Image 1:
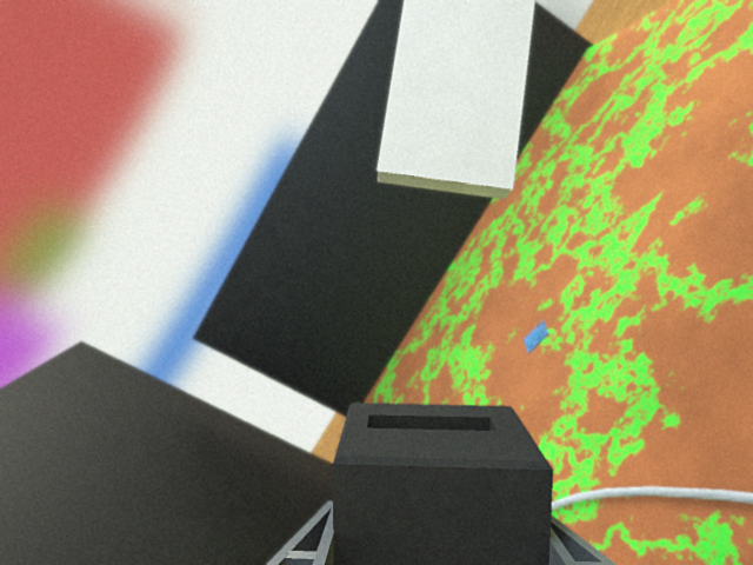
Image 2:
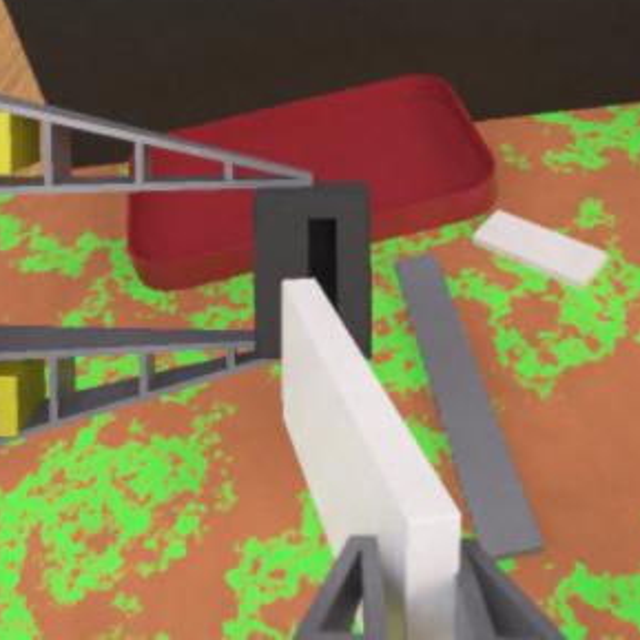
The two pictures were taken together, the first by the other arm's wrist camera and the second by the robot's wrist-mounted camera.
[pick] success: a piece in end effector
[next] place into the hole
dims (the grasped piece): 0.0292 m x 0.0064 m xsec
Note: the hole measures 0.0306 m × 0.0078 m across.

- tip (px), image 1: (442, 185)
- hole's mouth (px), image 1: (430, 422)
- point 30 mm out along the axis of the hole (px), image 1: (432, 301)
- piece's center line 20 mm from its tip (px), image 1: (454, 101)
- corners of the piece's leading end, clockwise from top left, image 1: (376, 171), (512, 189), (505, 199), (377, 182)
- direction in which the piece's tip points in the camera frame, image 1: [-0.15, 0.98, -0.13]
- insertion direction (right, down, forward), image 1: [0.00, 0.99, 0.11]
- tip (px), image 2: (298, 347)
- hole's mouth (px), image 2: (322, 274)
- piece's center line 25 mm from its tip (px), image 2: (328, 412)
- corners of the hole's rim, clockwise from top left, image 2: (307, 217), (336, 217), (337, 330), (308, 330)
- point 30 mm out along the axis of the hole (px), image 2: (321, 304)
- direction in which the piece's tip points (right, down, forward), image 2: [-0.18, -0.17, 0.97]
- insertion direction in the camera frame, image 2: [0.06, -0.04, 1.00]
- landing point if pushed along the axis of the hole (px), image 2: (305, 280)
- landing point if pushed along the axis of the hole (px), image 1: (438, 430)
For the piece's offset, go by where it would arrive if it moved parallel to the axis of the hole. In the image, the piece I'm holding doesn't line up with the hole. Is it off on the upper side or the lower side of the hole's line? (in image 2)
lower
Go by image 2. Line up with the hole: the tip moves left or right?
right
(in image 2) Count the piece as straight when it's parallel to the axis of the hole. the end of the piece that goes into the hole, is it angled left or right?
left
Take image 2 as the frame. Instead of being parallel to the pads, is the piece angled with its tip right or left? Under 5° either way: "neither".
left
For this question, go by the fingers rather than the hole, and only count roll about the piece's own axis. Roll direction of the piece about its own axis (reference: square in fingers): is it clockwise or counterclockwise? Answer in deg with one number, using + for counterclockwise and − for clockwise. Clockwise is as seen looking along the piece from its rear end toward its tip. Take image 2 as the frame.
-1
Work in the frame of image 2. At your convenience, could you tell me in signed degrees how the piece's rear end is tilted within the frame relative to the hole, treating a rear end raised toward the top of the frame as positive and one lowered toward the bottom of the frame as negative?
-8°
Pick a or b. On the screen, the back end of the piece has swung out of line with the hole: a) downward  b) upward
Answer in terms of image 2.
a
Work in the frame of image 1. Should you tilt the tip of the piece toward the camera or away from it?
away
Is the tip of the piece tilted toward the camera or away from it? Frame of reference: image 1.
toward
